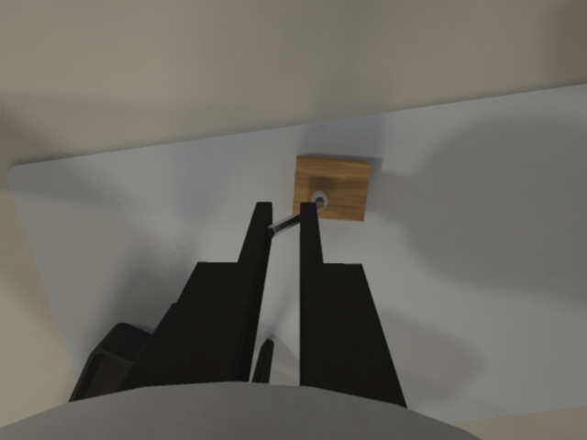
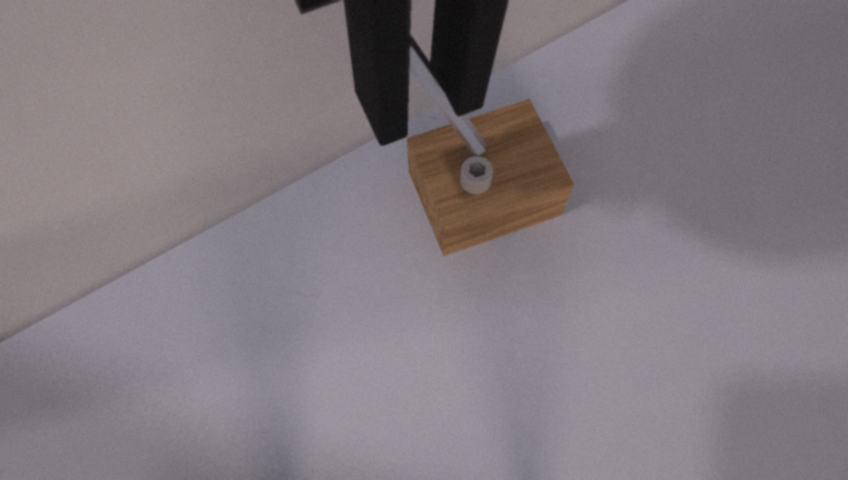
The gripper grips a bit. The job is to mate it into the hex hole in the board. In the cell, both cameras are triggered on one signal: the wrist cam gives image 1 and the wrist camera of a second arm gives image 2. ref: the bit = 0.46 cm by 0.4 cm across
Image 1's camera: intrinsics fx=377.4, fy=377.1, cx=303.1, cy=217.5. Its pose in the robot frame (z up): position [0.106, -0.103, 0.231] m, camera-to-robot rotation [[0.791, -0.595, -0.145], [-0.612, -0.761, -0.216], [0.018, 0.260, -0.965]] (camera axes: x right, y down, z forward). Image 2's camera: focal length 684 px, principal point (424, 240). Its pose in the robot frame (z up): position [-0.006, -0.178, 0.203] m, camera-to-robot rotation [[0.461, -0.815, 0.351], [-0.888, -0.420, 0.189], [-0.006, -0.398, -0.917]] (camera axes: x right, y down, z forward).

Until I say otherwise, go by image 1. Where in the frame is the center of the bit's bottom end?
(320, 205)

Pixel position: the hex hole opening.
(319, 201)

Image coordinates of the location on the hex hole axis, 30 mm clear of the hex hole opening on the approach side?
(323, 214)

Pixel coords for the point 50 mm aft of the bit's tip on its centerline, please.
(282, 225)

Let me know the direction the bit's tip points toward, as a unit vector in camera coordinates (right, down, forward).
[0.35, -0.19, 0.92]

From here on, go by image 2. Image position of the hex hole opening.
(477, 169)

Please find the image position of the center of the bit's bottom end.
(478, 148)

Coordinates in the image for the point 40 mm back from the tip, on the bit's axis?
(427, 77)

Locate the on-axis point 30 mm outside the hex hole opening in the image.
(485, 110)

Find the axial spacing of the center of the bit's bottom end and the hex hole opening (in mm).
11.9 mm

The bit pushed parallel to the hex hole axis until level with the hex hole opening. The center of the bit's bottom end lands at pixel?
(476, 169)

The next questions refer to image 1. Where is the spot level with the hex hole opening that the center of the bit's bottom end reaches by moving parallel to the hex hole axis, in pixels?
(319, 200)

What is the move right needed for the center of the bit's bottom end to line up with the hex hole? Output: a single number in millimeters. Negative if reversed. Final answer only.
+0.2

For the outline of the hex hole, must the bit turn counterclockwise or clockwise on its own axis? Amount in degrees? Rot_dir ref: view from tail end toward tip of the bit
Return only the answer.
clockwise, 4 degrees

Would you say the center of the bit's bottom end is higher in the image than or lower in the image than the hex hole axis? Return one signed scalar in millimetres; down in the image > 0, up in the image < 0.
-0.2

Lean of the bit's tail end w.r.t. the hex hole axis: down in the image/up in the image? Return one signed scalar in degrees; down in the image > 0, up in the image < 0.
-3

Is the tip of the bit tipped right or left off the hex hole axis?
right

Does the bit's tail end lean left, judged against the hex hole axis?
yes
